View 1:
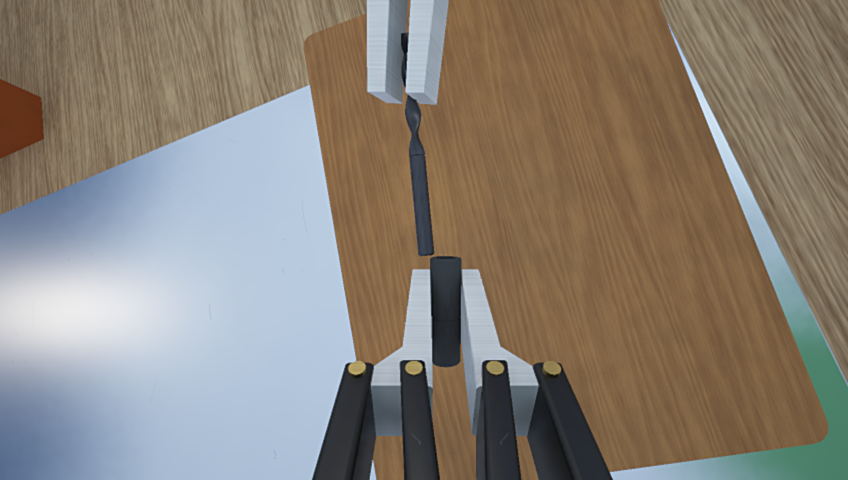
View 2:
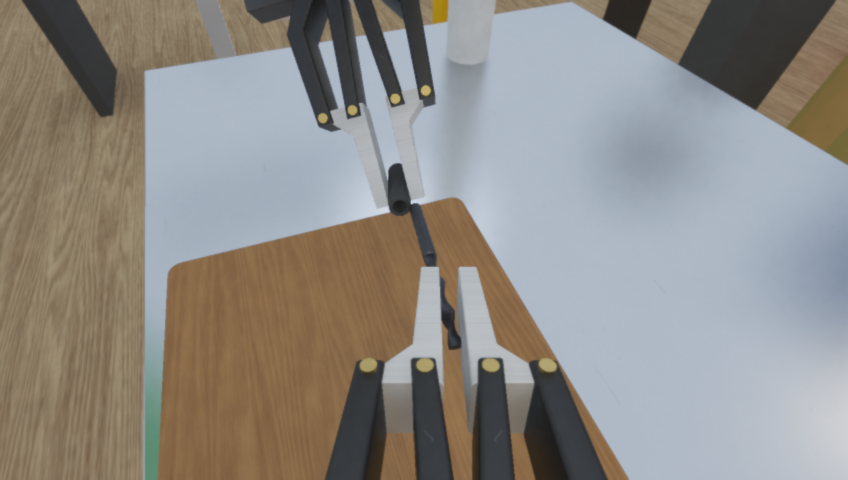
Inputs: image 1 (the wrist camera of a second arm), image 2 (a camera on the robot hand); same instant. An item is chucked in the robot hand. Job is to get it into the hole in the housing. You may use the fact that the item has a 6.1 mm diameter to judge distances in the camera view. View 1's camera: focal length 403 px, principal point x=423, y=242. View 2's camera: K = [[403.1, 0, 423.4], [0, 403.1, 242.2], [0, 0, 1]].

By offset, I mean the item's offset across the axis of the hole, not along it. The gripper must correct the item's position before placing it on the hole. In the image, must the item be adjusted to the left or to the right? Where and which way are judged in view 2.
To the left

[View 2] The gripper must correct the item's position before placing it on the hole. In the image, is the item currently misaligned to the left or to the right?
To the right

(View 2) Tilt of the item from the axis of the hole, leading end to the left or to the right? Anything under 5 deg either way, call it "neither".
Left

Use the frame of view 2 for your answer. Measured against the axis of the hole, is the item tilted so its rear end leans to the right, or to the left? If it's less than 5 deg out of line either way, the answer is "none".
Right

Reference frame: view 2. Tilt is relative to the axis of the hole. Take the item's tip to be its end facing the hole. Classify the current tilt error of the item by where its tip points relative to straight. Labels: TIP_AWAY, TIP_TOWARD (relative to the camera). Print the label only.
TIP_TOWARD
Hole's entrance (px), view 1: x=445, y=257
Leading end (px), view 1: x=426, y=255
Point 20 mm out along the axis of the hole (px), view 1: x=446, y=203
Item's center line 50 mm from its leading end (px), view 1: x=414, y=123
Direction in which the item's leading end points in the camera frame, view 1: [0.09, 1.00, -0.02]
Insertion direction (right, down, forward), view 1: [0.00, 1.00, 0.09]
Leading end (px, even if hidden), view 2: x=414, y=207
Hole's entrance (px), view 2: x=399, y=206
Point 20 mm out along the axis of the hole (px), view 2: x=401, y=228
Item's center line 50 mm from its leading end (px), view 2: x=436, y=277
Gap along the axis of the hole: 0.0 cm
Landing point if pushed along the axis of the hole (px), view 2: x=414, y=206
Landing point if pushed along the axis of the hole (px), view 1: x=426, y=257
